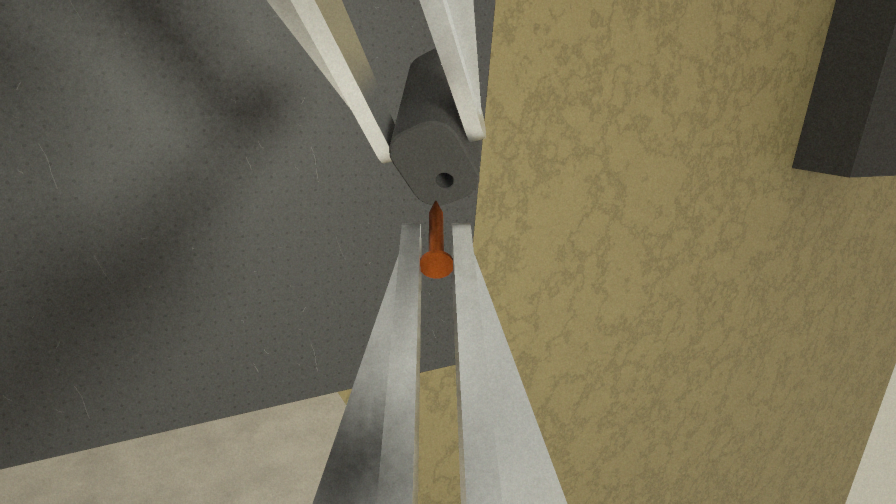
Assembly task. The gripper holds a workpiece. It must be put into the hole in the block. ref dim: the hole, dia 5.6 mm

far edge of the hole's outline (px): (443, 188)
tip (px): (435, 201)
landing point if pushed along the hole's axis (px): (438, 181)
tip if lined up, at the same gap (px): (442, 200)
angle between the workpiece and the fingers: 0°
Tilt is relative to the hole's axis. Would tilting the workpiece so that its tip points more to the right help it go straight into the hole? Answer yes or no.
yes
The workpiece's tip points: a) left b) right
a
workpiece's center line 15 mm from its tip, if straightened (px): (431, 234)
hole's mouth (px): (444, 180)
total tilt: 4°
